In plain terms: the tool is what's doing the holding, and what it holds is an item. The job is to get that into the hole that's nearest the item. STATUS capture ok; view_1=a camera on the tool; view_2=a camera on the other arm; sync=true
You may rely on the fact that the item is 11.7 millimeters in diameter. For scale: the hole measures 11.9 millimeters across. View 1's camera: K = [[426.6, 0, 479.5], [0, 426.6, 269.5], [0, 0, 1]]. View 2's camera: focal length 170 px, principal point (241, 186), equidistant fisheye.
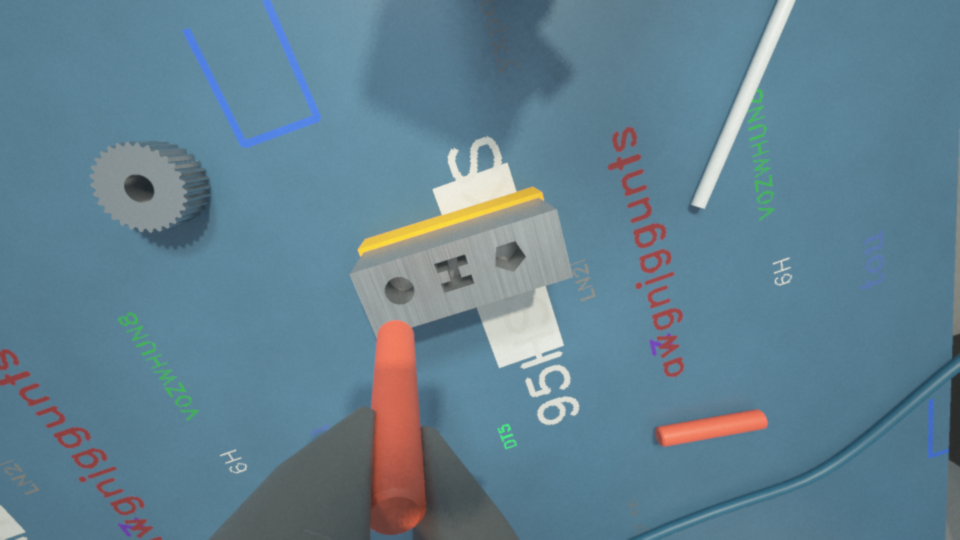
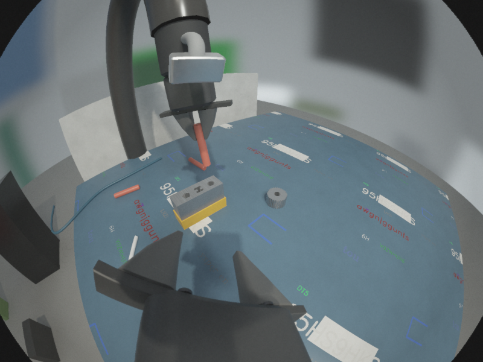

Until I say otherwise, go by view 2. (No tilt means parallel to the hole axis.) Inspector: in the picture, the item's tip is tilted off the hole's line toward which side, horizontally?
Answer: Right

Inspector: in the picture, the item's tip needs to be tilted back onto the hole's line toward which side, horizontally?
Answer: Left

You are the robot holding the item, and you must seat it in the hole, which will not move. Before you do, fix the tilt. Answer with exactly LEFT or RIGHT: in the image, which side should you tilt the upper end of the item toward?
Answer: RIGHT

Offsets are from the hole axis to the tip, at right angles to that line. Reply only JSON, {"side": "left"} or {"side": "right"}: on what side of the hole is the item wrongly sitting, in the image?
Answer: {"side": "left"}

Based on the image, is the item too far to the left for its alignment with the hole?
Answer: Yes

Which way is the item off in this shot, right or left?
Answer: It's off to the left.

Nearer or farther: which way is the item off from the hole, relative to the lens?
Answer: Farther

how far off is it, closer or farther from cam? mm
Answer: farther, 1.9 mm

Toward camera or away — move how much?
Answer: 1.9 mm toward the camera.

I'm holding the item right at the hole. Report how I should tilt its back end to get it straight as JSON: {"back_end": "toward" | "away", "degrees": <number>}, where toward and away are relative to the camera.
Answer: {"back_end": "toward", "degrees": 3}
